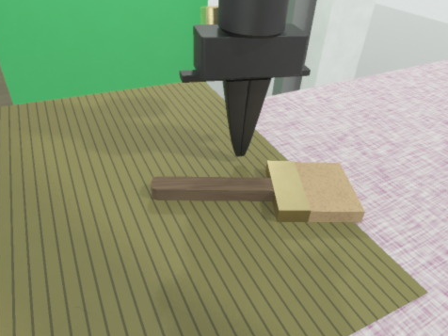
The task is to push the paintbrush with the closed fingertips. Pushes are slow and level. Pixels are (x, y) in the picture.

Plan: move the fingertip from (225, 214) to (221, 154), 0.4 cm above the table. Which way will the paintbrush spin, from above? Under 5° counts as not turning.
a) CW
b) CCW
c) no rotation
a
